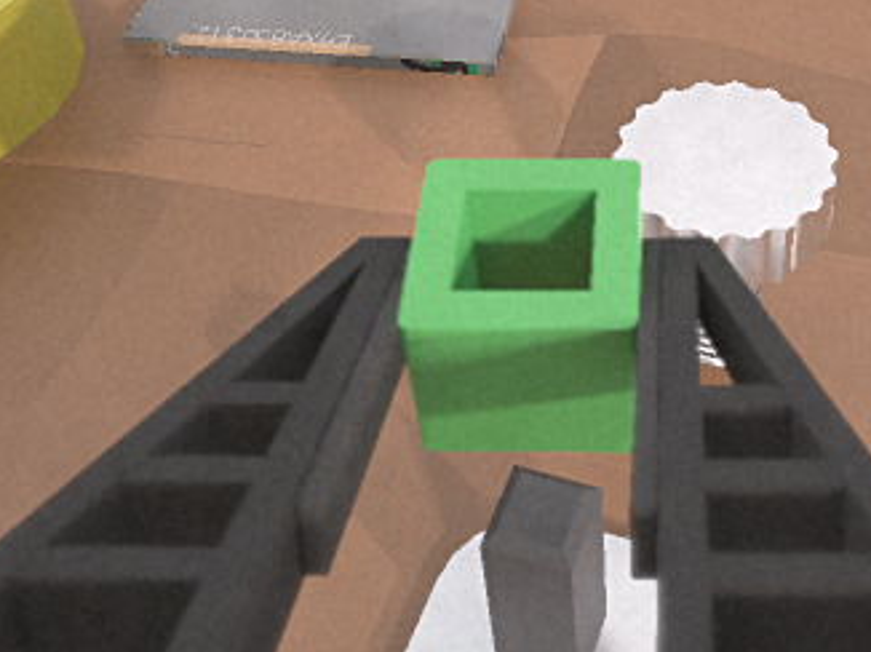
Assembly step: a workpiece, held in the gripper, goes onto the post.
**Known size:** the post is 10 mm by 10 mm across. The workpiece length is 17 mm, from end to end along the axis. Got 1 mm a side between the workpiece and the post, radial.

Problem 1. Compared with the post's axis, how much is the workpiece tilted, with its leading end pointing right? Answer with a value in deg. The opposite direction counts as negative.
0.7

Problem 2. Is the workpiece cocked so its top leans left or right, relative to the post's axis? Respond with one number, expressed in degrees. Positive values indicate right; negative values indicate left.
-0.7

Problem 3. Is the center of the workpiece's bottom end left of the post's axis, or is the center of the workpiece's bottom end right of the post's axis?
Right

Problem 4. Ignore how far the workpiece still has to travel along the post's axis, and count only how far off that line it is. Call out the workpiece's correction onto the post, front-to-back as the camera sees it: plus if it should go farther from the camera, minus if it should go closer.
-1.7 mm

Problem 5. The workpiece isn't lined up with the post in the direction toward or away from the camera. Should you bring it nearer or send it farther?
Nearer

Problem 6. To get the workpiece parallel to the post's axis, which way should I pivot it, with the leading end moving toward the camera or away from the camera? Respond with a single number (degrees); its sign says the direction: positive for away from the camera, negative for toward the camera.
0.9

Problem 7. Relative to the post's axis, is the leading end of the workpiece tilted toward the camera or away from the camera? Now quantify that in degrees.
Toward, 0.9°

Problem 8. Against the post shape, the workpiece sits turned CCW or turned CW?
CCW

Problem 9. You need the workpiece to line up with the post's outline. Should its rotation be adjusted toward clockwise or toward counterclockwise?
It should be adjusted toward clockwise.
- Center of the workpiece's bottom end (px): (538, 363)
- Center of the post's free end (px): (541, 509)
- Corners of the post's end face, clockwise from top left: (521, 471), (584, 489), (562, 548), (496, 530)
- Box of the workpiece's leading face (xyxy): [420, 283, 644, 454]
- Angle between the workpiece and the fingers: 66.6°
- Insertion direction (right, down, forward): [0.02, 0.77, 0.64]
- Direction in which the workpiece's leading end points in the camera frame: [0.03, 0.78, 0.63]
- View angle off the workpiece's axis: 38.0°
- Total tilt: 1.2°
